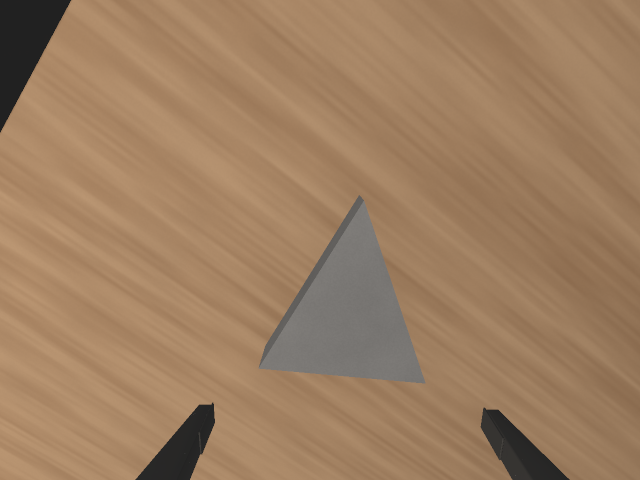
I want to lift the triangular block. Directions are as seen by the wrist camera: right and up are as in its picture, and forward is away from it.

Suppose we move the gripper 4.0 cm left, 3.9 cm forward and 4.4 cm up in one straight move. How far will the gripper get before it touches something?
About 4.3 cm

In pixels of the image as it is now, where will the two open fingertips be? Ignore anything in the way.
(154, 280) and (359, 283)

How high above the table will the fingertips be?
0.0 cm
